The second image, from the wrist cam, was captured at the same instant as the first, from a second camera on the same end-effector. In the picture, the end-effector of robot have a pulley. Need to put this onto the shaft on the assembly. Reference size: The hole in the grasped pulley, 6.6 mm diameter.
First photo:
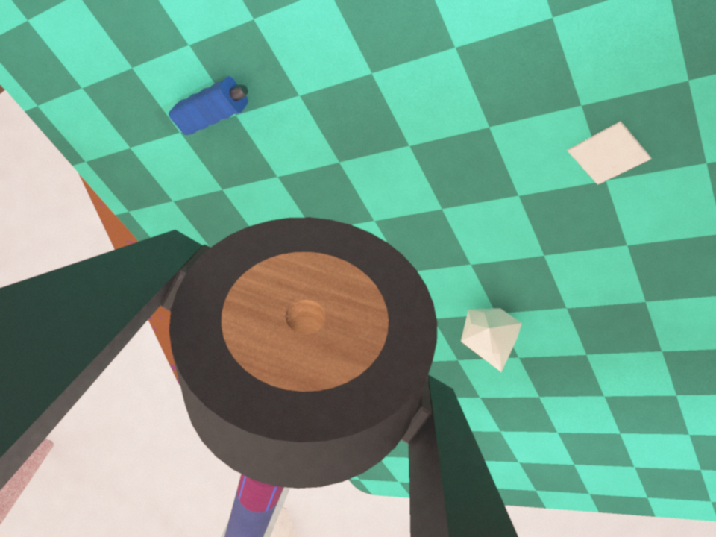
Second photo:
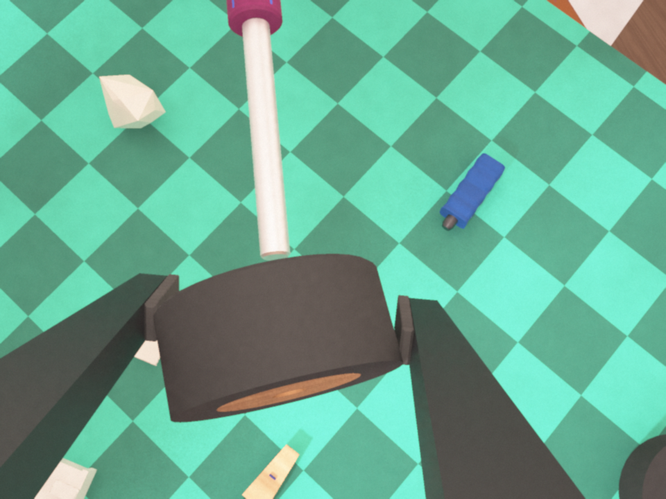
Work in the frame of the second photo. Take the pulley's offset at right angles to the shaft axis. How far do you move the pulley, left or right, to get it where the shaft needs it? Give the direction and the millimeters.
2.2 mm right

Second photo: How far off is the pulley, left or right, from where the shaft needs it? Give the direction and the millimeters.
2.2 mm left

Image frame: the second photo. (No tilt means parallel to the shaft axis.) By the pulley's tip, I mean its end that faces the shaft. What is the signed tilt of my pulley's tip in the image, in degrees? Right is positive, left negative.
-8°

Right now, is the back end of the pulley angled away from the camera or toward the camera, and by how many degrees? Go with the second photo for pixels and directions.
Toward the camera, 3 degrees

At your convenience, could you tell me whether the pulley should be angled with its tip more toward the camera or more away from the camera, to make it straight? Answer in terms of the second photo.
Toward

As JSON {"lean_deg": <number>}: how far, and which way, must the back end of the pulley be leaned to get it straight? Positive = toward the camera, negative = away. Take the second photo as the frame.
{"lean_deg": -3}

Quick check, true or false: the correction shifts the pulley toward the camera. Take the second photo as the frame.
False
